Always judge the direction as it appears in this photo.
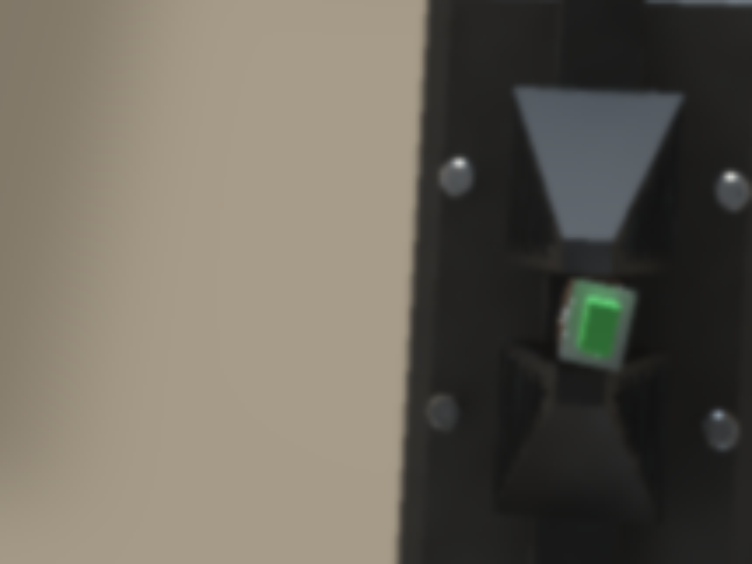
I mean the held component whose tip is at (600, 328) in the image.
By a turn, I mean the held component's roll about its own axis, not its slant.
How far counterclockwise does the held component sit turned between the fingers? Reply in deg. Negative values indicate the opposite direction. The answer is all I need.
-9
